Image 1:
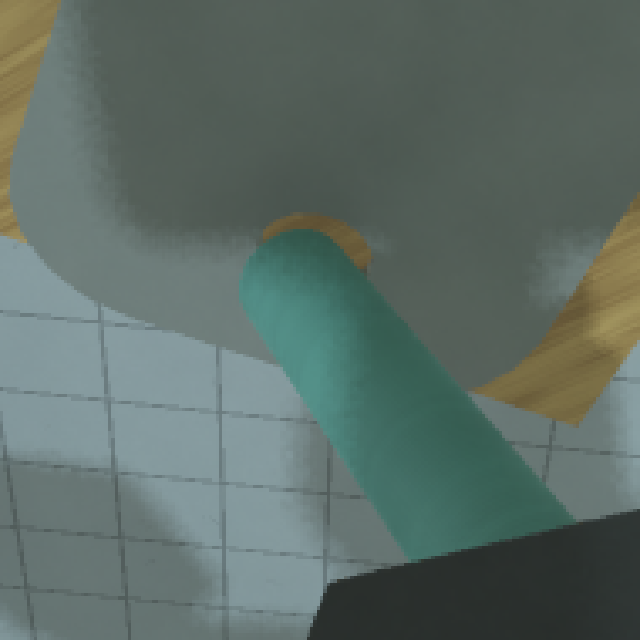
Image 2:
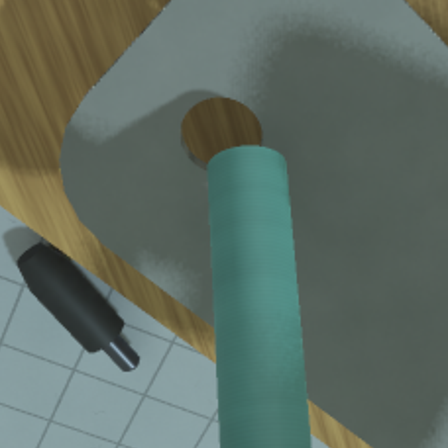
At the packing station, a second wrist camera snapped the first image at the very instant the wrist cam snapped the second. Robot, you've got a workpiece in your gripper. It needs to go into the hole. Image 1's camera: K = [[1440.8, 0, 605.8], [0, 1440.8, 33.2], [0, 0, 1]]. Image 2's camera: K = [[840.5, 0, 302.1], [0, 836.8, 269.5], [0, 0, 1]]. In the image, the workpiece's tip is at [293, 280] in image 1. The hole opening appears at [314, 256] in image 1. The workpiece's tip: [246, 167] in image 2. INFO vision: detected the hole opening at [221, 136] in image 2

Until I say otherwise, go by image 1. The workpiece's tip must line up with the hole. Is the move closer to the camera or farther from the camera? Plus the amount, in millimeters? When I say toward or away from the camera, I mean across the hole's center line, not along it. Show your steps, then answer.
Image 1: tip at [293, 280], hole at [314, 256]
Image 2: tip at [246, 167], hole at [221, 136]
Let g be the gap along the axis, d the offset away from image 1's camera, and s the offset to the right in image 1
s ≈ -1.1 mm
In image 1 it looks 2.3 mm out along the axis: 0.71 g + 0.71 d = 2.3
In image 2 it looks 3.5 mm across the axis (right is positive): -0.9 d - 0.44 s = 3.5
Solving: g = 6.6 mm, d = -3.4 mm
=> Farther, 3.4 mm
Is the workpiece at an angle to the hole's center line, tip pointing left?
Yes
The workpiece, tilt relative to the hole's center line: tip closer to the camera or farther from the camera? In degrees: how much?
Farther, 25°
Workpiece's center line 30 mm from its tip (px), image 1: [437, 469]
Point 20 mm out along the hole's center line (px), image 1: [265, 439]
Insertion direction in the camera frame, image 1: [0.02, -0.57, 0.82]
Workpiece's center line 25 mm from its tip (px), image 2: [260, 373]
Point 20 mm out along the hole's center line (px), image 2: [209, 213]
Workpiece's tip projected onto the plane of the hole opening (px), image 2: [248, 144]
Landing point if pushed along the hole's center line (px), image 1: [309, 226]
